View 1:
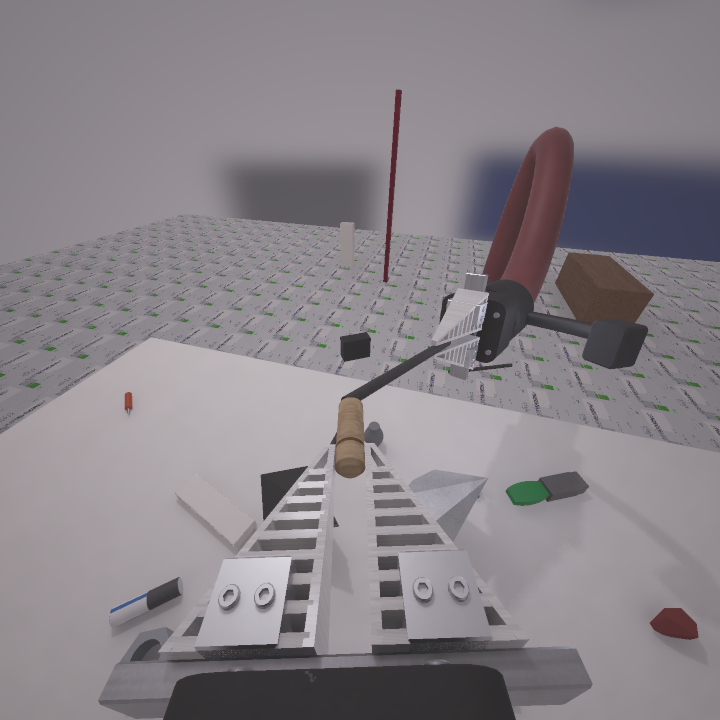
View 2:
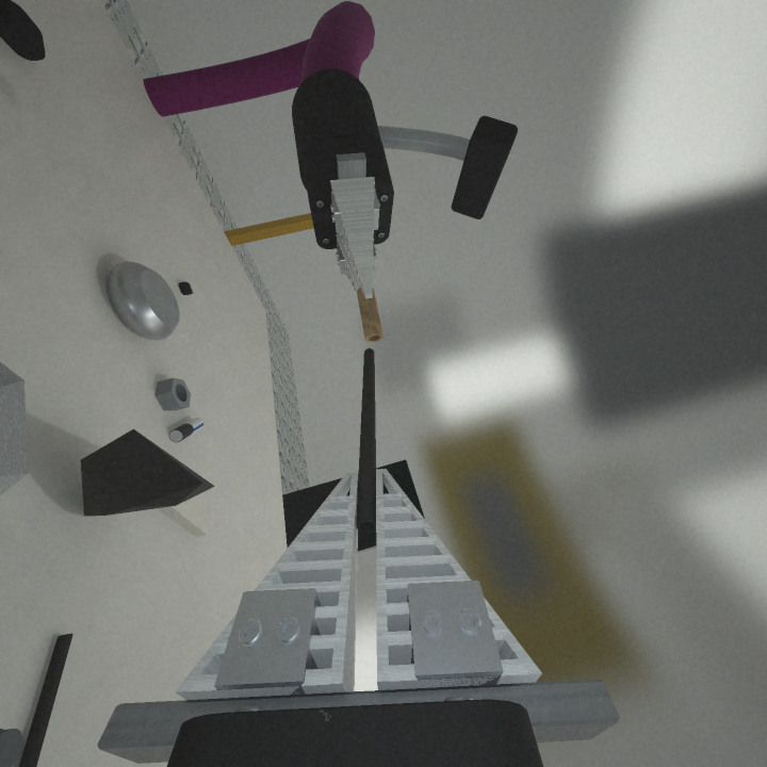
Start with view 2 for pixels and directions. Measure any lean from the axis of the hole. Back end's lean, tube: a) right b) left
b
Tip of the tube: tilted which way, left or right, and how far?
5° to the right
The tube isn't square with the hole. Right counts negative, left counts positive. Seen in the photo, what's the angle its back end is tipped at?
5°
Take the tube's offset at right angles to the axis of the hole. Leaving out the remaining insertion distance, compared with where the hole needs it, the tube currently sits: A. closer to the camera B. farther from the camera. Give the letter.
B
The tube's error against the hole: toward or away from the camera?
Away
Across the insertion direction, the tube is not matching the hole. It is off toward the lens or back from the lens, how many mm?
Back from the lens, 2.6 mm.
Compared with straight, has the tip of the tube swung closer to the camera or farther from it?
farther
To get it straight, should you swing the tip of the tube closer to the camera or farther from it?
closer
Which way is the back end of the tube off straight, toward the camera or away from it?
Toward the camera, by 42°.
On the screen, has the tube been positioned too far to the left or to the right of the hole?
It has been positioned too far to the left.
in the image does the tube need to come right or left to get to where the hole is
right
